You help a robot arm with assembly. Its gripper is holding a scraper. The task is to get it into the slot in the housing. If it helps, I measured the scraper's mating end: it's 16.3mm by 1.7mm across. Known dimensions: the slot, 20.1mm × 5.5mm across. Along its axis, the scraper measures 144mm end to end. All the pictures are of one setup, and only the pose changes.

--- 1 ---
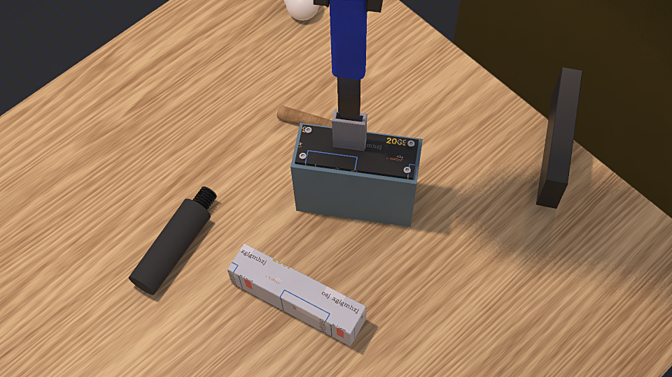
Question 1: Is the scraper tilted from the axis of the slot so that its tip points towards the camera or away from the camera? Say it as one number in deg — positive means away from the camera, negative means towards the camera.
0
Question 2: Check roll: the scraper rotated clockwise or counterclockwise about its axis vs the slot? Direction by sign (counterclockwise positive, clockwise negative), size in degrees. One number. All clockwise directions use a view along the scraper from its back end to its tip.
0
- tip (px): (349, 118)
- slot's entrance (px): (349, 116)
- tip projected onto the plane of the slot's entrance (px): (349, 118)

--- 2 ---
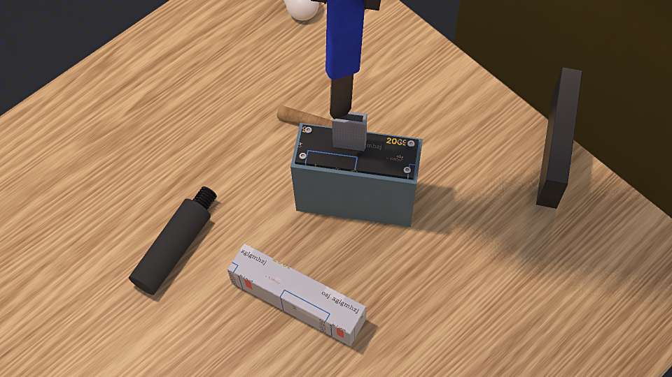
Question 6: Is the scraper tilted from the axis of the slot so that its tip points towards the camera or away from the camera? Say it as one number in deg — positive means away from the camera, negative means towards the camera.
0
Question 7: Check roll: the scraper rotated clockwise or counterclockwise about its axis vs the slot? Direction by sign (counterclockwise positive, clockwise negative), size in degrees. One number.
31
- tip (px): (340, 116)
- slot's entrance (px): (349, 116)
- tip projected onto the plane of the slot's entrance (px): (340, 122)

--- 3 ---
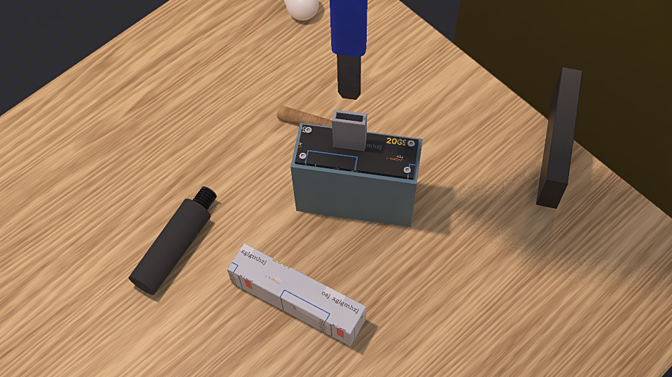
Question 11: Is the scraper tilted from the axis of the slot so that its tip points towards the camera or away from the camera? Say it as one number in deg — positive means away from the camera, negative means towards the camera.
0
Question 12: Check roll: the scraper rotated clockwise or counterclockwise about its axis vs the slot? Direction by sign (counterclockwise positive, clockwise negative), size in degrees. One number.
0
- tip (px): (349, 98)
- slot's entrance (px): (349, 116)
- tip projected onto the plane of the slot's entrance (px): (349, 116)

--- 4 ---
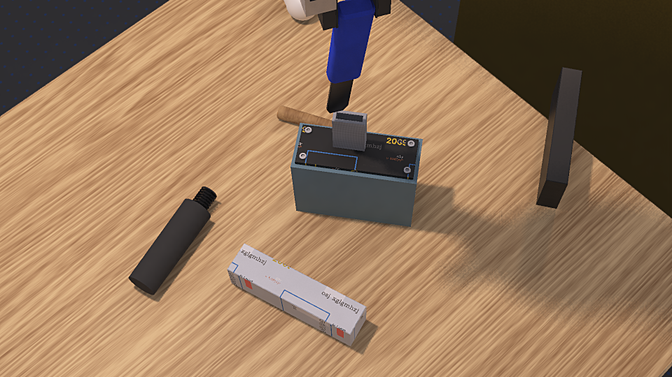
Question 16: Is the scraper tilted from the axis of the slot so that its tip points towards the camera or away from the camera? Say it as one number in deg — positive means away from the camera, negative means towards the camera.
7
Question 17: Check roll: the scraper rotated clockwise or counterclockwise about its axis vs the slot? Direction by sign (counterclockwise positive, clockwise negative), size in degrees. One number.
26
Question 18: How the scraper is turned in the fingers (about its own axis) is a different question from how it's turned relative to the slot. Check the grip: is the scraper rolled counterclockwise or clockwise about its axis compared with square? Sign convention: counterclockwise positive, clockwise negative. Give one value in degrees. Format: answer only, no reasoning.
0
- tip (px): (336, 111)
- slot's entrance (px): (349, 116)
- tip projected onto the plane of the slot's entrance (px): (336, 117)

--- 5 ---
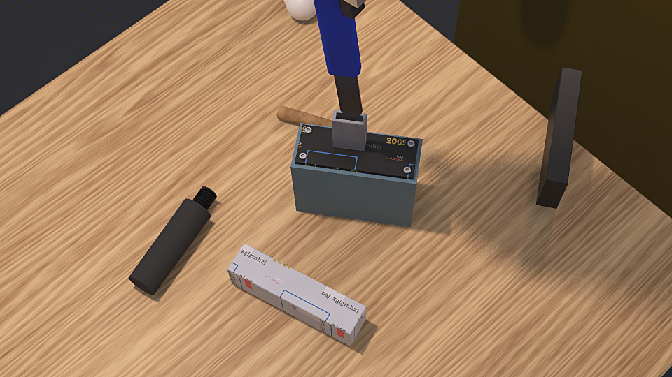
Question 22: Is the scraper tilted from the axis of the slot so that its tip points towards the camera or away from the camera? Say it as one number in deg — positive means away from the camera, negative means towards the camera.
0
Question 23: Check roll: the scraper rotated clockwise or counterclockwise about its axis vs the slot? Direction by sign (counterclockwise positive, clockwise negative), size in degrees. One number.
0
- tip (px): (352, 116)
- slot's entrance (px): (349, 116)
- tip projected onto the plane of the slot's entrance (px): (352, 118)

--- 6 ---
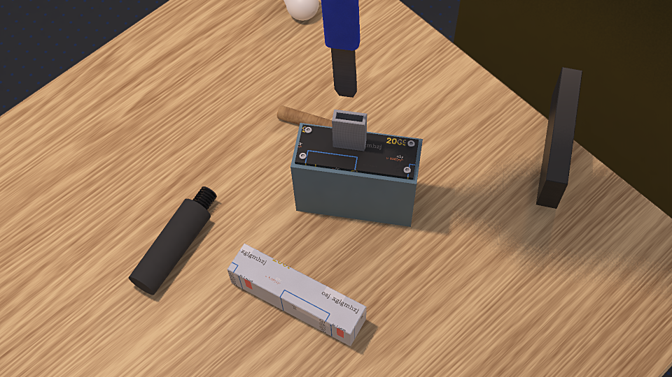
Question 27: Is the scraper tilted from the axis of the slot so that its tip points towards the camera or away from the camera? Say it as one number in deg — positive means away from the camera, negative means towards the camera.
-3
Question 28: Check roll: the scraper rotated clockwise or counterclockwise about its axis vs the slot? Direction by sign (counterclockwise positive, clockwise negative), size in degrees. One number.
-2
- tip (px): (346, 96)
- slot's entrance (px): (349, 116)
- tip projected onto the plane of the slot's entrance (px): (346, 116)

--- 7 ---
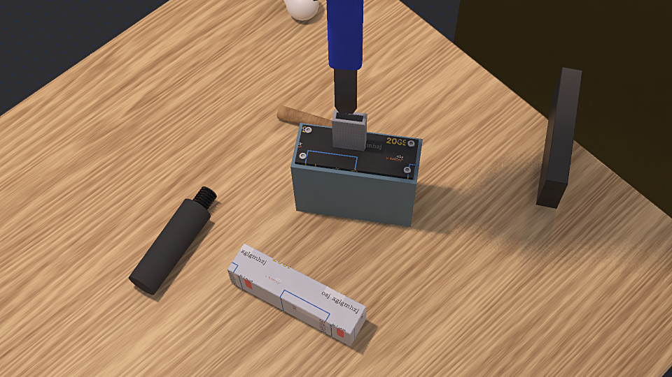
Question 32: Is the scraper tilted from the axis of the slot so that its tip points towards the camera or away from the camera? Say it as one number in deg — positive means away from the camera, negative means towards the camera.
-2
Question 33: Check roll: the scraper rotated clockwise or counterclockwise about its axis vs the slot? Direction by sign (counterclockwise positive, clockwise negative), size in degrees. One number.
3
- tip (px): (345, 113)
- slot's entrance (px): (349, 116)
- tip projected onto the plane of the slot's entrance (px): (345, 116)

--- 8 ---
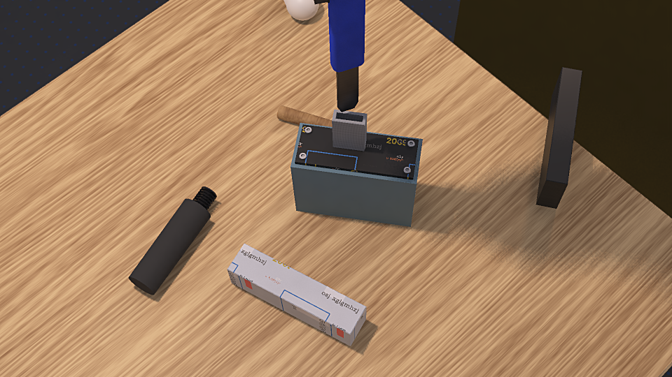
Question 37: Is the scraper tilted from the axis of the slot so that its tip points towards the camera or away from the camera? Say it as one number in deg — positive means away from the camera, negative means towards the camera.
0
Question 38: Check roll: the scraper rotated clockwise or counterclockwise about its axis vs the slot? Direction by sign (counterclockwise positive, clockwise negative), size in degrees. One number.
30
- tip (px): (347, 109)
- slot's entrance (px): (349, 116)
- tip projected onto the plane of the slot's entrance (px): (347, 112)
